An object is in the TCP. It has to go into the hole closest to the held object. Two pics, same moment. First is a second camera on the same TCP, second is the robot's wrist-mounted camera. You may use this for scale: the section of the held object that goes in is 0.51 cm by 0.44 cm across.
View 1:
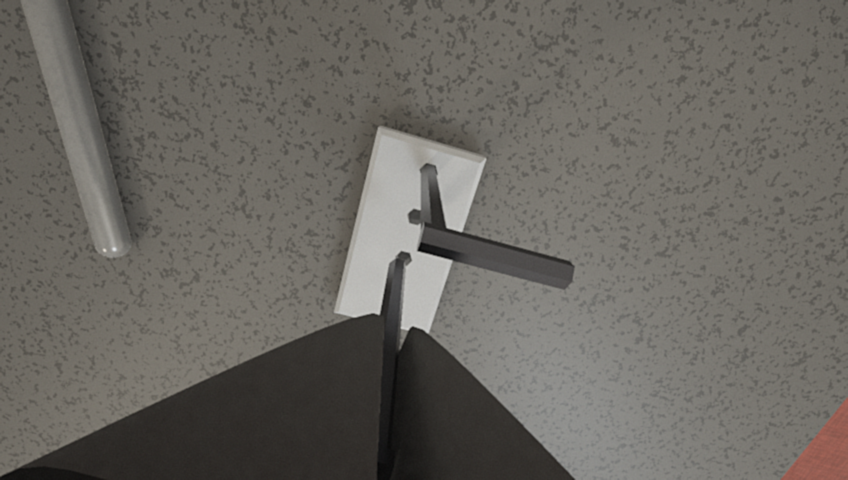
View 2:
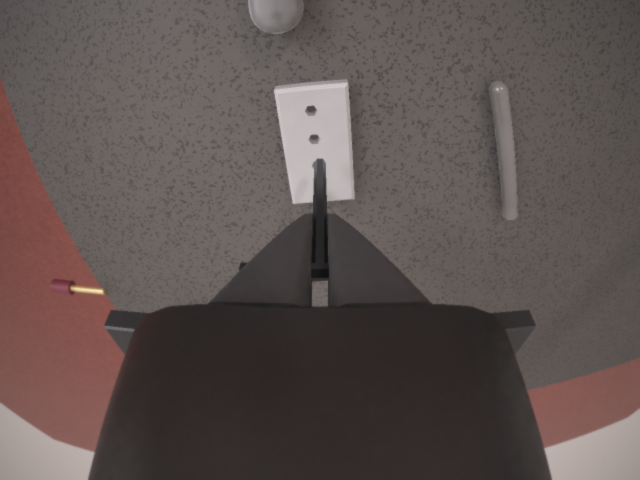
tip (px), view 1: [397, 265]
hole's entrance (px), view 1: [403, 258]
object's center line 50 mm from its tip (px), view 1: [382, 382]
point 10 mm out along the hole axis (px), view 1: [402, 271]
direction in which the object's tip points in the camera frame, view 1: [-0.01, -0.34, 0.94]
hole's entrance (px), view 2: [314, 139]
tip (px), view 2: [319, 162]
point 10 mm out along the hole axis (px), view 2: [314, 148]
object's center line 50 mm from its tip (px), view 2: [319, 234]
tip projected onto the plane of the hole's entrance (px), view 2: [319, 146]
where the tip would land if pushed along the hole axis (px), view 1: [400, 245]
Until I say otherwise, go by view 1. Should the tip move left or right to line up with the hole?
right
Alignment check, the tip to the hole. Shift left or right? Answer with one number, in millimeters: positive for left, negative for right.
-2
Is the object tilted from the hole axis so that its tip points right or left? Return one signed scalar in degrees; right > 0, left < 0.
0.0
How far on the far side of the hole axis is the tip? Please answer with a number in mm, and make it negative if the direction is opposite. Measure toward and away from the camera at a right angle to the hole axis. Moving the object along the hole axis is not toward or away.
-5
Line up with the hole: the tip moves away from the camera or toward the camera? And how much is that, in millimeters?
away, 5 mm
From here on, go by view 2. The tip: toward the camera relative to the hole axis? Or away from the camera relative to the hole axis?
away
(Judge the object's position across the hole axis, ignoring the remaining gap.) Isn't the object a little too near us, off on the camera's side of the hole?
No
